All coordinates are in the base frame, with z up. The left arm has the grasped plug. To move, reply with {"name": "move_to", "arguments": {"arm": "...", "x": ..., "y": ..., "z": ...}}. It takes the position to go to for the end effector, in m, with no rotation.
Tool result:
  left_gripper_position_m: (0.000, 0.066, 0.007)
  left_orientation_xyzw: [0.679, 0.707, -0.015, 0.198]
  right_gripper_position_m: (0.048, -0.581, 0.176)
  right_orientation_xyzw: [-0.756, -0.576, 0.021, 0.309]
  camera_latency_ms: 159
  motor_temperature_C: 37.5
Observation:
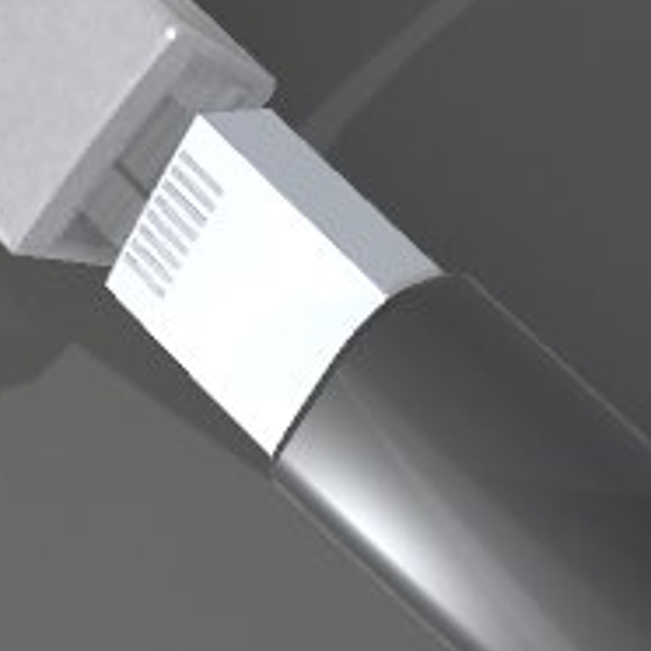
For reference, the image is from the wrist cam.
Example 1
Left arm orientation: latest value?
[0.679, 0.707, -0.015, 0.198]
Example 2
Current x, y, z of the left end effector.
(0.000, 0.066, 0.007)
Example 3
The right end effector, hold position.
{"name": "move_to", "arguments": {"arm": "right", "x": 0.048, "y": -0.581, "z": 0.176}}
